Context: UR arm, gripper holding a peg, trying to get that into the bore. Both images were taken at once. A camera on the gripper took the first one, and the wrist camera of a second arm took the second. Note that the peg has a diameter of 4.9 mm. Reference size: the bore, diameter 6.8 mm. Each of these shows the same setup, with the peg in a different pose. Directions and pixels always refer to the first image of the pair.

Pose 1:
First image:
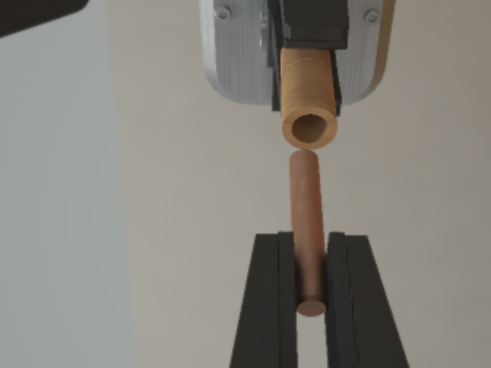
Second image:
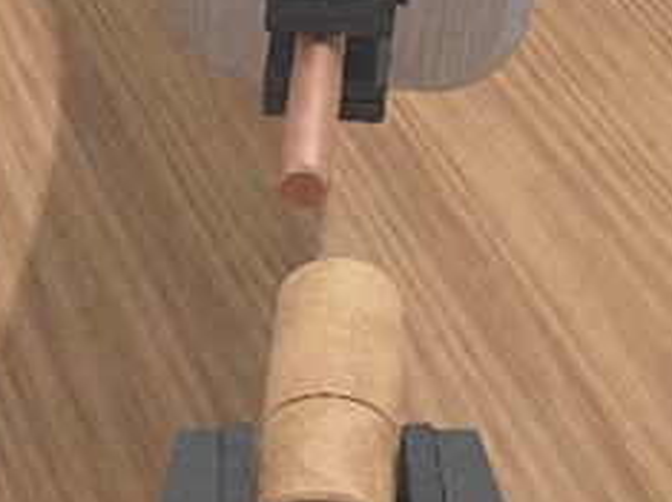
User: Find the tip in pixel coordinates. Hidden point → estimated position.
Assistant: [303, 158]

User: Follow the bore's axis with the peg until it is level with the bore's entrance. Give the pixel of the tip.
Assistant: [301, 111]

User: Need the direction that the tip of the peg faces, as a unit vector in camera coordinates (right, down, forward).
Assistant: [-0.01, -0.73, 0.68]

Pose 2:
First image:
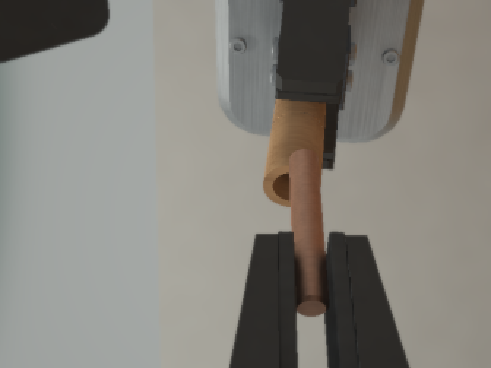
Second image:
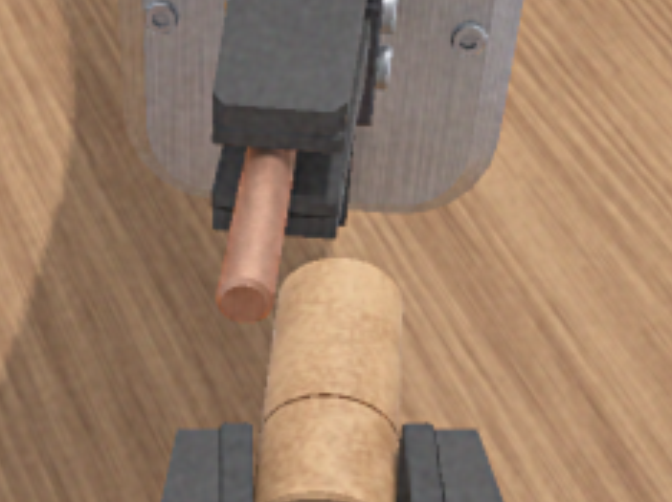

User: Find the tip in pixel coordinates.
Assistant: [303, 158]

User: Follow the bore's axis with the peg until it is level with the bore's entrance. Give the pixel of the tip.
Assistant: [304, 153]

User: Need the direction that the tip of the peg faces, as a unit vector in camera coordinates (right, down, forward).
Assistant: [-0.01, -0.73, 0.68]

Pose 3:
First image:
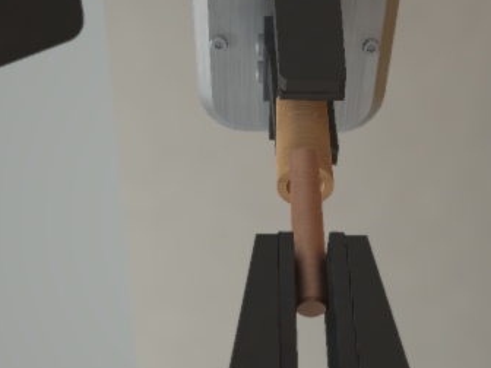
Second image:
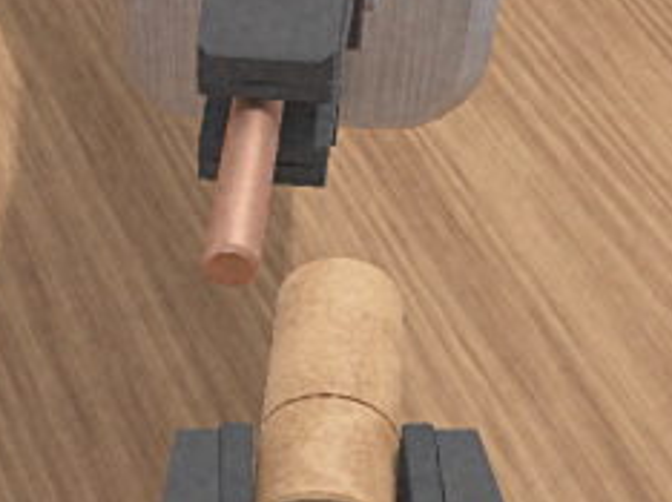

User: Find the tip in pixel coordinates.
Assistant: [303, 156]

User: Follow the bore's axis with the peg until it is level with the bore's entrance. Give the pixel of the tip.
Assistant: [303, 147]

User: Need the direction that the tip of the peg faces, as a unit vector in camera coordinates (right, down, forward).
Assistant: [-0.01, -0.74, 0.67]
